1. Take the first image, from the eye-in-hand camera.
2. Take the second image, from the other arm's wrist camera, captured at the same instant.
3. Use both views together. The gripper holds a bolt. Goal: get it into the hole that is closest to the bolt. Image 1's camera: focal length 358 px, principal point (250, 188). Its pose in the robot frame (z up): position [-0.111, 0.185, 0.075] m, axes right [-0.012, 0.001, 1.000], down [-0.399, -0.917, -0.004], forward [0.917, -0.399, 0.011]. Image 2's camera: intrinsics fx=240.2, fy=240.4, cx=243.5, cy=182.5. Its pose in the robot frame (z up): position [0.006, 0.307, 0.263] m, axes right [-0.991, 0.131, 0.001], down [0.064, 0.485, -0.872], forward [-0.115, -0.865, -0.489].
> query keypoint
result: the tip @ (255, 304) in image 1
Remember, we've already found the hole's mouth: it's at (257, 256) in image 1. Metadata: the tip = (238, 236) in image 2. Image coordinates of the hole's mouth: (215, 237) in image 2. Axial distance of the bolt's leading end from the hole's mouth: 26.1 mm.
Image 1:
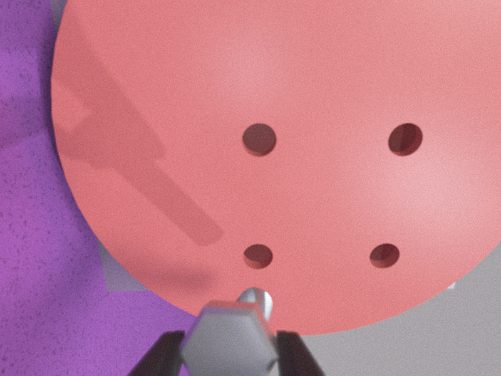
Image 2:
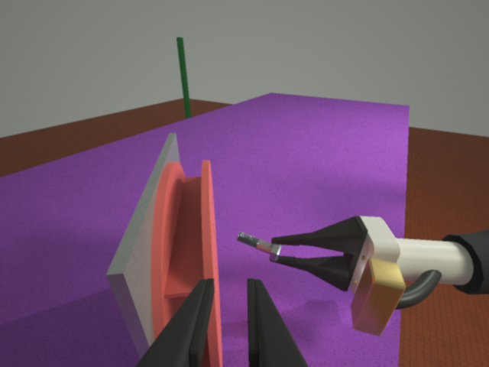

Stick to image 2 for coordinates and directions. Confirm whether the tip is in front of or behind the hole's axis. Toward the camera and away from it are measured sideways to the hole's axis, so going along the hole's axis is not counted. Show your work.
Image 2: tip at (238, 236), hole at (215, 237)
Image 1: tip at (255, 304), hole at (257, 256)
Let g be the gap along the axis, d the offset away from image 2's camera, and s the offset downward in image 2
s ≈ 0.3 mm
In image 2 it looks 26.2 mm out along the axis: 1.0 g + 0.02 d = 26.2
In image 1 it looks -1.6 mm across the axis (right is positive): -0.71 d - 0.71 s = -1.6
Solving: g = 26.2 mm, d = 2.0 mm
So: behind

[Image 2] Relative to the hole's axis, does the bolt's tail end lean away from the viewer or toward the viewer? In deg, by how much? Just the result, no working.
17° toward

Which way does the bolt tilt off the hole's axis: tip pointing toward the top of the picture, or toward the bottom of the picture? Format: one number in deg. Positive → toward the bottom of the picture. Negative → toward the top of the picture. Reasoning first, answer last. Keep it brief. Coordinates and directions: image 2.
Tip at (238, 236)
30 mm back along its center line: (263, 246)
If it were straight, that would be at (264, 233)
The difference has a component of 12.0 px toward the bottom of the picture
At about 0.91 px/mm, that's 12.0 / 0.91 = 13.2 mm
Its tail end leans asin(13.2 / 30) = 26° that way, so its tip points toward the top of the picture
So: -26
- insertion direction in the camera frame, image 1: [-0.01, -0.40, 0.92]
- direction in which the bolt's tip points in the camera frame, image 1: [0.14, 0.10, 0.98]
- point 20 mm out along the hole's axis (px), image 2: (233, 236)
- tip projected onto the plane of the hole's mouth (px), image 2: (215, 238)
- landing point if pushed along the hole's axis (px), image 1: (254, 259)
